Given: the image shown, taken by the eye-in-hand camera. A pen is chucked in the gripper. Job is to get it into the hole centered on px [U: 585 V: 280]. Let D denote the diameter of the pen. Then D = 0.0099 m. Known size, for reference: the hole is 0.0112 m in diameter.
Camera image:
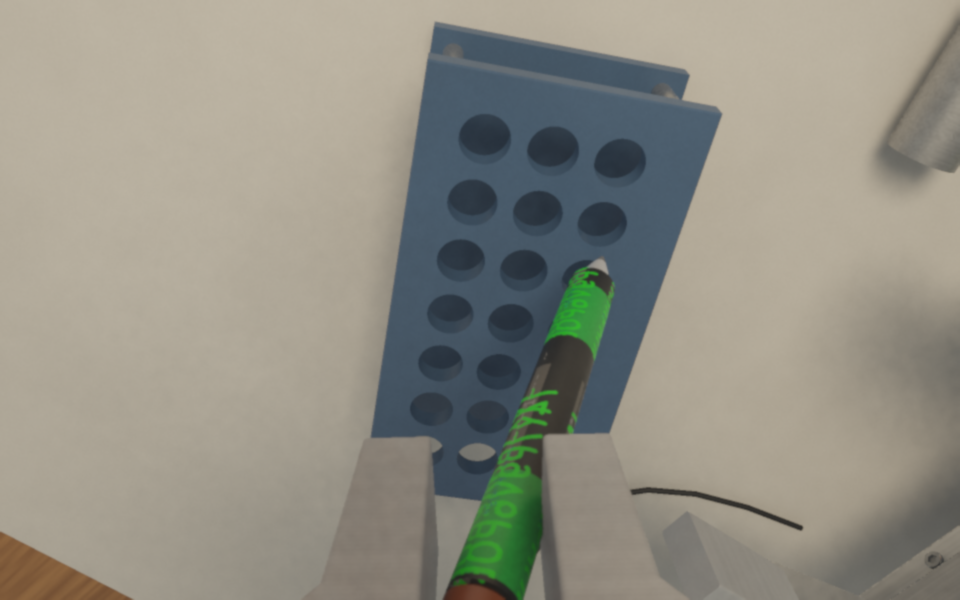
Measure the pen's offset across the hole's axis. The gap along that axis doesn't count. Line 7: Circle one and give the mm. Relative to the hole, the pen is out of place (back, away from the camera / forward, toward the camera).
Forward, toward the camera, 5.5 mm

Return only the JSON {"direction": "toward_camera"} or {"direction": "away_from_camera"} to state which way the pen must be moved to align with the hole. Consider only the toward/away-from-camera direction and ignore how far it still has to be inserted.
{"direction": "away_from_camera"}

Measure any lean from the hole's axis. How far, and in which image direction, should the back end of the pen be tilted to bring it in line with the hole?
16° to the right

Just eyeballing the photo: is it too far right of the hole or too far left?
It's too far right.
